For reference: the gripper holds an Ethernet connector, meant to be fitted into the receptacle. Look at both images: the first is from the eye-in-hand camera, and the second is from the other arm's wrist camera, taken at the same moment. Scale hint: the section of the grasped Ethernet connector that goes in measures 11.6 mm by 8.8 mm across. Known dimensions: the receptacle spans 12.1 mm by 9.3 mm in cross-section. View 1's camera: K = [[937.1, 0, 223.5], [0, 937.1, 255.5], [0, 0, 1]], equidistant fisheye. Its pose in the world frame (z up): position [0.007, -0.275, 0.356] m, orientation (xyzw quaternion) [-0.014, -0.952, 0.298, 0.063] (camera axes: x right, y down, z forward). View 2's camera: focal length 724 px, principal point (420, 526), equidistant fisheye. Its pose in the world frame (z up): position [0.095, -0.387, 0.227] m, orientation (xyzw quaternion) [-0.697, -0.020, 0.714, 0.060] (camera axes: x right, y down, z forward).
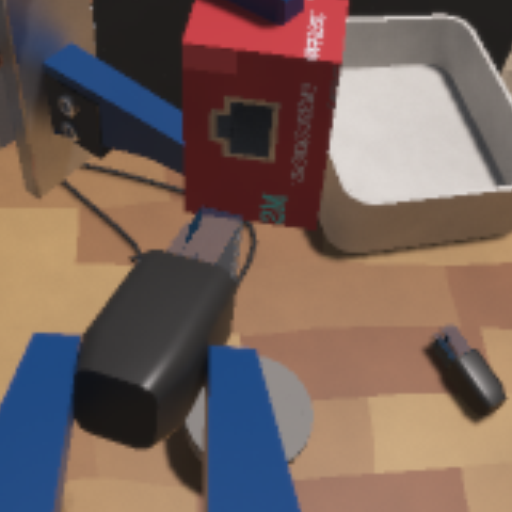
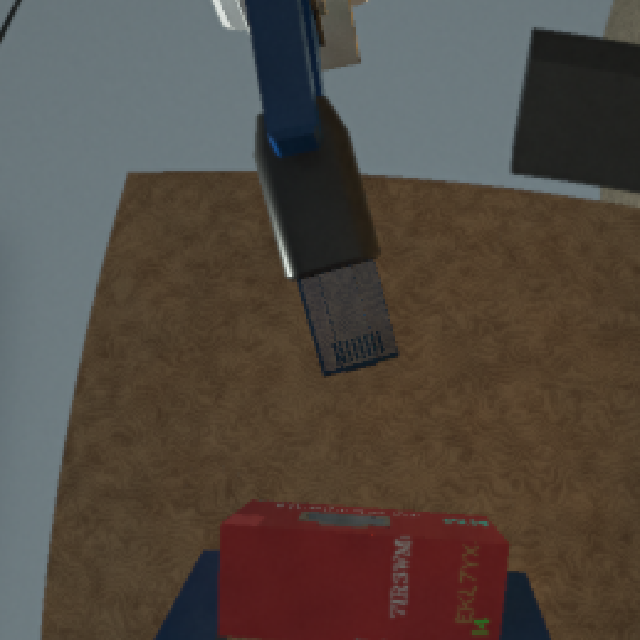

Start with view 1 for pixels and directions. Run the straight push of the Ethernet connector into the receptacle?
No. Swing the Ethernet connector's rear end 12° right and 18° farther from the camera, pivoting on its tip. Shift the Ethernet connector 0.001 m right and 0.001 m closer to the camera. Then slide it straight in.
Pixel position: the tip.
(219, 243)
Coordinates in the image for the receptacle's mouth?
(250, 130)
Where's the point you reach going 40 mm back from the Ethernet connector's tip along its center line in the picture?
(115, 409)
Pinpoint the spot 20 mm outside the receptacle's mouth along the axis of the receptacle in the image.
(231, 220)
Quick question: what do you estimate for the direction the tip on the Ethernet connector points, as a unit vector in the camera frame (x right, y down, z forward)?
[0.31, -0.51, 0.81]
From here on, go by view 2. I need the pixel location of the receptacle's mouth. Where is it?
(345, 518)
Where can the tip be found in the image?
(361, 364)
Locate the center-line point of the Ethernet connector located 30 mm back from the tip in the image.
(310, 174)
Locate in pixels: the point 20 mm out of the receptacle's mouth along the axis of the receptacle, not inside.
(354, 390)
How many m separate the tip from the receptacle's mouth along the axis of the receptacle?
0.024 m
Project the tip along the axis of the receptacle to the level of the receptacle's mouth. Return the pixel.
(350, 520)
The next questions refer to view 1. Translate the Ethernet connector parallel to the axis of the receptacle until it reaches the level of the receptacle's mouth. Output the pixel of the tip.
(242, 132)
